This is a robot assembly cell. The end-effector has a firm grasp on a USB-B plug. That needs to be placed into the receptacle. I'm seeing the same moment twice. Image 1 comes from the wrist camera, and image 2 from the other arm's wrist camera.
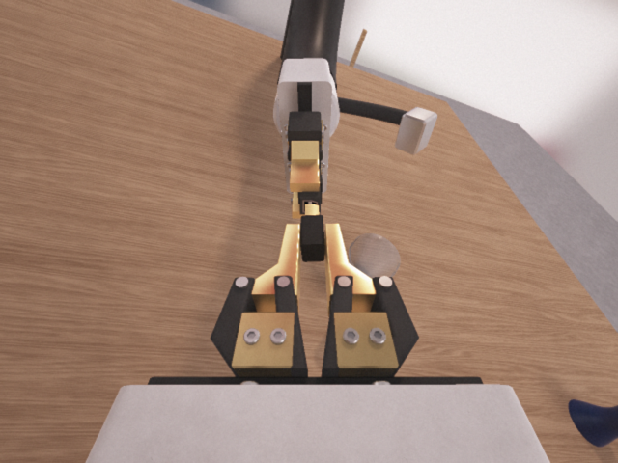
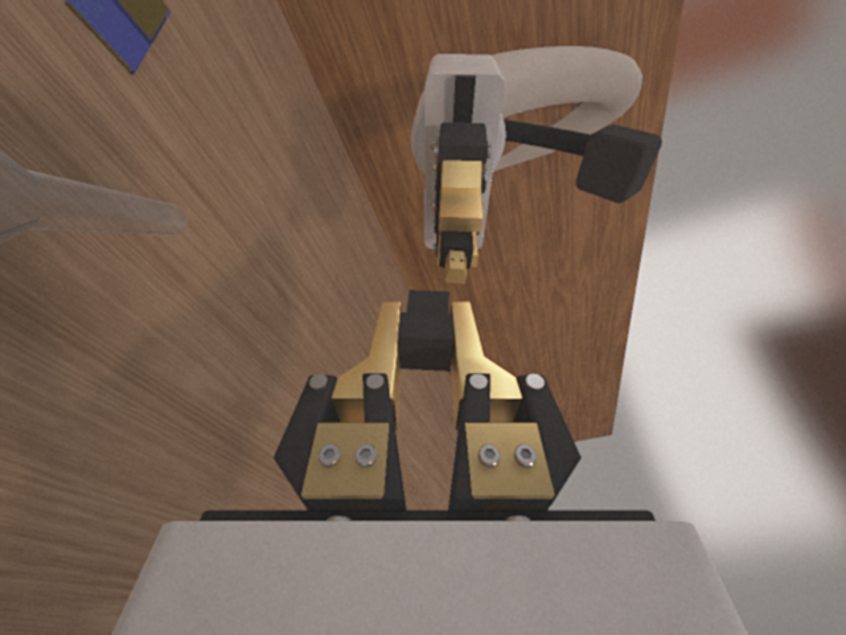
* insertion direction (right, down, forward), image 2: [-0.06, 0.71, -0.70]
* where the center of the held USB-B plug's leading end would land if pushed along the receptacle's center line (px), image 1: (312, 193)
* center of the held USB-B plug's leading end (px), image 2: (456, 276)

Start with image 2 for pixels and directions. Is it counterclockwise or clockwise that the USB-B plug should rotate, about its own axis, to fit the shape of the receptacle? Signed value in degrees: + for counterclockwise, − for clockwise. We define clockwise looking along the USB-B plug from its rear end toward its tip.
-3
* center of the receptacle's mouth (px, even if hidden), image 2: (429, 303)
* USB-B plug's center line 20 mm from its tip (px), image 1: (312, 234)
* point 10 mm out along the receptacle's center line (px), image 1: (310, 216)

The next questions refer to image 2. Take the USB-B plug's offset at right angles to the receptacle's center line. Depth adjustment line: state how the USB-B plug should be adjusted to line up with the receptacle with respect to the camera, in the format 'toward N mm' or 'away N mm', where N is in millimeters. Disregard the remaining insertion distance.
away 1.1 mm

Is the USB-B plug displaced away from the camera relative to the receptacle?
No
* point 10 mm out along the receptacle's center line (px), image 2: (430, 286)
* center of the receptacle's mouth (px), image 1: (310, 206)
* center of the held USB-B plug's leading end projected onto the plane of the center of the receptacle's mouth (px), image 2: (456, 302)
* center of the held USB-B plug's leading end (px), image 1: (312, 209)
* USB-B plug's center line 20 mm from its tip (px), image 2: (455, 247)

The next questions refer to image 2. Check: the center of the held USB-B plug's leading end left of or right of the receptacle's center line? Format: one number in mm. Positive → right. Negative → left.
9.9
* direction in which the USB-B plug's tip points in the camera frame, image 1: [0.00, -0.70, 0.72]
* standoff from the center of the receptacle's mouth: 15.3 mm

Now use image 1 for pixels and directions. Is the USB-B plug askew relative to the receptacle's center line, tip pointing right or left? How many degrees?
0 degrees
